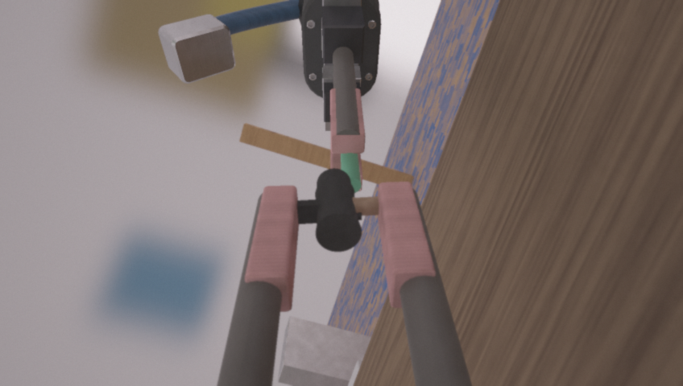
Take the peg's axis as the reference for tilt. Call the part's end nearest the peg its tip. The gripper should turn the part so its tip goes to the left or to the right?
So the tip goes to the right.
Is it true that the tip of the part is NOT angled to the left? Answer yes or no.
no
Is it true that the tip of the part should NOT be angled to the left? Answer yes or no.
yes
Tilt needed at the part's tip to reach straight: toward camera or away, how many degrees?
Toward, 7°
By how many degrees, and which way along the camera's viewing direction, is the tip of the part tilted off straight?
7° away from the camera
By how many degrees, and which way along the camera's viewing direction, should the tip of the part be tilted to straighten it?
7° toward the camera
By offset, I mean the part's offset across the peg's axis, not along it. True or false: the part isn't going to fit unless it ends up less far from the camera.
False
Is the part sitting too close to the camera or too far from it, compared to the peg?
Too close
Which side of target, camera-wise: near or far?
Near.
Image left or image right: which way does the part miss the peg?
Image left
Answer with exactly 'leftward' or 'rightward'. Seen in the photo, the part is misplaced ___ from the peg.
leftward
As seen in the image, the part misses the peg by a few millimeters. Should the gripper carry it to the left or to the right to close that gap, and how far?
To the right, 6.5 mm
